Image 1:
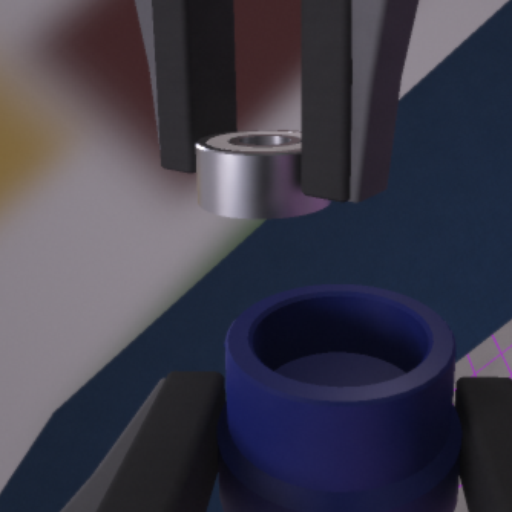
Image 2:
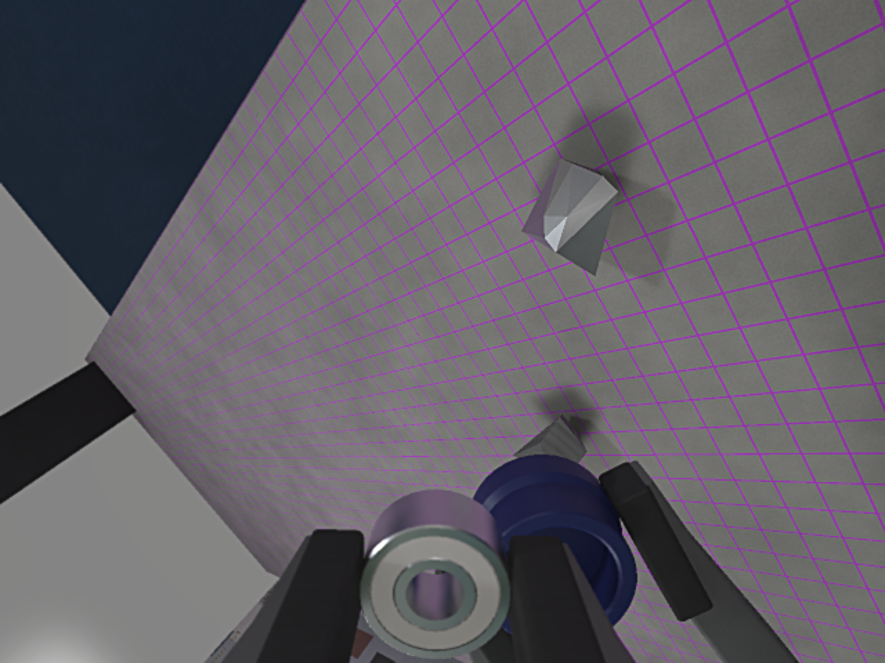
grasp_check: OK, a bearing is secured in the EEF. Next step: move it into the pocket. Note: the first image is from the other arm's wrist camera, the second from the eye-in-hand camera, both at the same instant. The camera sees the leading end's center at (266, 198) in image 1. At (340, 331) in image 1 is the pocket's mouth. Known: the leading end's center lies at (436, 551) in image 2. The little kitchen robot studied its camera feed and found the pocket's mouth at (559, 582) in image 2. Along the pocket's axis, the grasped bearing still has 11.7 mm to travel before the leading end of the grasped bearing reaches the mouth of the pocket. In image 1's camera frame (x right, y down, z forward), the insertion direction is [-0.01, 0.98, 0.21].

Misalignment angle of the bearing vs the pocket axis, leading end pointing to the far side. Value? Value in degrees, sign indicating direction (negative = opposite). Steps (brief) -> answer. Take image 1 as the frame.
Leading end at (266, 198)
10 mm back along its center line: (265, 143)
If it were straight, that would be at (265, 143)
The difference has a component of 0.0 px to the near side
At about 1.1 px/mm, that's 0.0 / 1.1 = 0.0 mm
Its tail end leans asin(0.0 / 10) = 0° that way
Final answer: 0
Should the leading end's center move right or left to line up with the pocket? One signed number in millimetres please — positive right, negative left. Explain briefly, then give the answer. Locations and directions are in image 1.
Leading end at (266, 198), pocket at (340, 331)
Gap along the axis ≈ 11.7 mm
Pushed straight in, it lands at (267, 259)
Its miss has a component of 71.9 px left
Scale that way ≈ 6.21 px/mm
Offset = 71.9 / 6.21 = 11.6 mm
Final answer: 11.6
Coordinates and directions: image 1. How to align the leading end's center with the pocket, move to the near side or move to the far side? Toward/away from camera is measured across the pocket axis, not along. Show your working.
Image 1: leading end at (266, 198), pocket at (340, 331)
Image 2: leading end at (436, 551), pocket at (559, 582)
Let g be the gap along the axis, d the offset away from image 1's camera, and s the offset to the right in image 1
s ≈ -11.6 mm
In image 1 it looks 22.7 mm out along the axis: 0.87 g + 0.49 d + 0.04 s = 22.7
In image 2 it looks -9.4 mm out along the axis: 0.64 g - 0.74 d - 0.23 s = -9.4
Solving: g = 11.7 mm, d = 26.5 mm
Final answer: Near side
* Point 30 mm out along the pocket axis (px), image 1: (343, 118)
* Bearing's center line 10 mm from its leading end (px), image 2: (435, 592)
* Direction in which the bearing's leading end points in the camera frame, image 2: [0.02, -0.20, 0.98]
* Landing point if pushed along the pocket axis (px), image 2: (437, 513)
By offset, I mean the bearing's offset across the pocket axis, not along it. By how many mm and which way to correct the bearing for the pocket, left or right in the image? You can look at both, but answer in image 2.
21.8 mm right
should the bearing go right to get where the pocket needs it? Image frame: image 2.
yes
